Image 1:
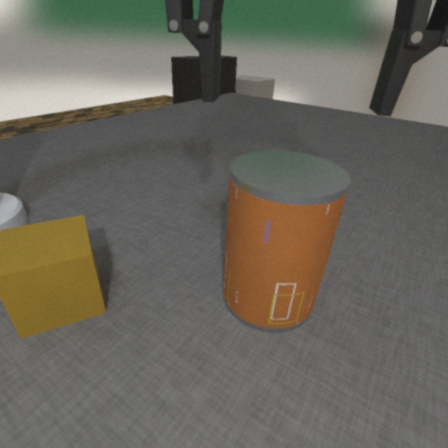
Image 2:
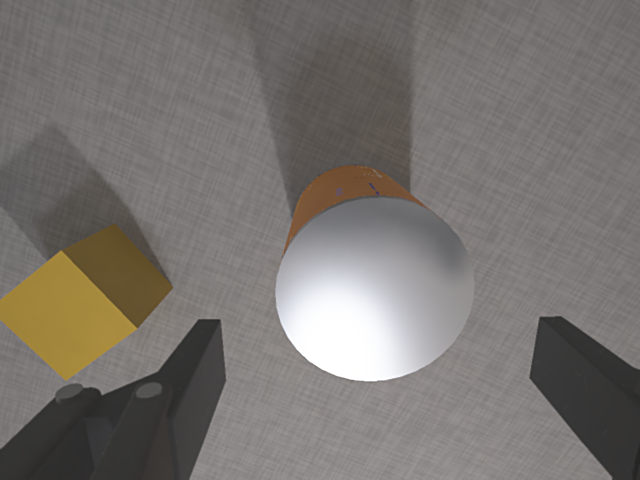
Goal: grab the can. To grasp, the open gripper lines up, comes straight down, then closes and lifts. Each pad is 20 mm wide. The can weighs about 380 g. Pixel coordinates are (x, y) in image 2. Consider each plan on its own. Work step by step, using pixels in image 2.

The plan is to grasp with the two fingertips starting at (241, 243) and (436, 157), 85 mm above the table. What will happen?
Way in: clear.
The fingers overlap it by 25 mm from their tips.
They meet a corner or a slope.
That's too steep for friction to hold.
Answer: It slips out as the fingers close.

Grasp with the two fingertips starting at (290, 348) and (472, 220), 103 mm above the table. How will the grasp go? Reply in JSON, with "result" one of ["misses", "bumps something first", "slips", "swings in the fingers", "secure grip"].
Way in: clear.
The fingers overlap it by 7 mm from their tips.
Width at the pads: 73 mm
Once gripped, the pads press on it head-on.
Weight: about 380 g
Center of mass: (360, 249), 1 mm horizontally from the middle of where it's gripped
The pads can hold that.
Answer: {"result": "secure grip"}

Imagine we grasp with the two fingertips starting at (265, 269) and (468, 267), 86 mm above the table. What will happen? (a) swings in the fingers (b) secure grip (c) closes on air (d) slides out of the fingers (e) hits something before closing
Way in: clear.
The fingers overlap it by 24 mm from their tips.
Width at the pads: 73 mm
Once gripped, the pads press on it head-on.
Weight: about 380 g
Center of mass: (360, 249), 2 mm horizontally from the middle of where it's gripped
The pads can hold that.
Answer: b
